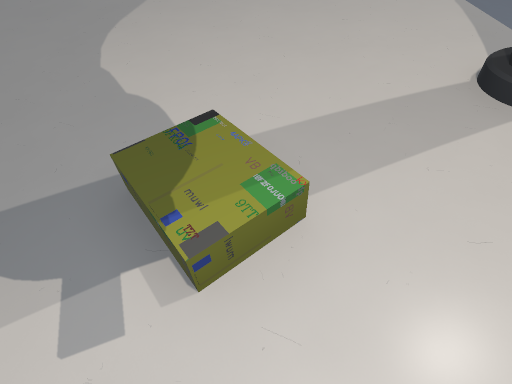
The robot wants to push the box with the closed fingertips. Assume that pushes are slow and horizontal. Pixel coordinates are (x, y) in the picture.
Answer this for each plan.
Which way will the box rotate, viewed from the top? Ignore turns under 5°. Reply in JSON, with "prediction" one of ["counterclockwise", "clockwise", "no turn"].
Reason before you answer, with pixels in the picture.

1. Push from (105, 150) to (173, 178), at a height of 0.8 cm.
Center of mass: (207, 185)
Looking along the push, its line passes 0.1 cm left of the center of mass.
That leaves almost no lever to turn it.
Answer: {"prediction": "no turn"}
